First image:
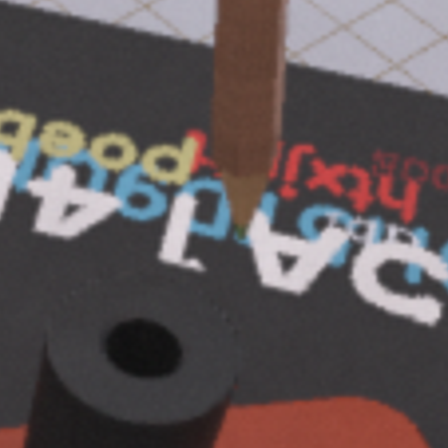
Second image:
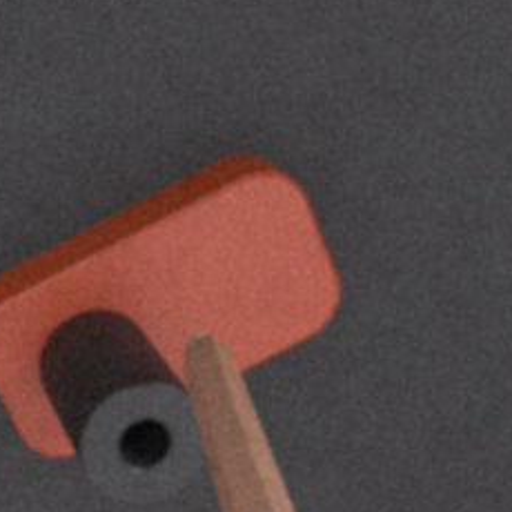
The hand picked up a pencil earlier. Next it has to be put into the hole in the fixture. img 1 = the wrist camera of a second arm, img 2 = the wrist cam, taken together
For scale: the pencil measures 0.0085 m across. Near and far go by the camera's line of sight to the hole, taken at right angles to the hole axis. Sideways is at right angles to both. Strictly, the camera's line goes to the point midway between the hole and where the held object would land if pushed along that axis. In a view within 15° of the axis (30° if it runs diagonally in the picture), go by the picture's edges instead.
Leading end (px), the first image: (241,239)
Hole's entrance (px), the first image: (144,344)
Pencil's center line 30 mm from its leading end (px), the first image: (249,60)
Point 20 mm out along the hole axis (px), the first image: (172,239)
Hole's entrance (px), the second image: (146,446)
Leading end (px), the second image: (197,332)
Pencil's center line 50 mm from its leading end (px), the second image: (230,432)
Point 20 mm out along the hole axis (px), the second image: (174,490)
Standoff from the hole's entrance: 0 mm
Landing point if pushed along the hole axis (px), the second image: (197,331)
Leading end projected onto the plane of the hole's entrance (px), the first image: (241,240)

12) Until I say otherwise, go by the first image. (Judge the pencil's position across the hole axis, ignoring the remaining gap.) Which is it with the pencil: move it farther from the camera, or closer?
Move it closer to the camera, 21 mm.

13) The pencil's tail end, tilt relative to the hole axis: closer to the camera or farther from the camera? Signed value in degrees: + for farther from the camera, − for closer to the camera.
1.4

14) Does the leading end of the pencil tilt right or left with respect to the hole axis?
Right

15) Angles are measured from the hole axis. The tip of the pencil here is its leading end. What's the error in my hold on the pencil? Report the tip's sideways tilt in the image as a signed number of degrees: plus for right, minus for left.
10.1°

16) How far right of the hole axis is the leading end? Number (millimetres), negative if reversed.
8
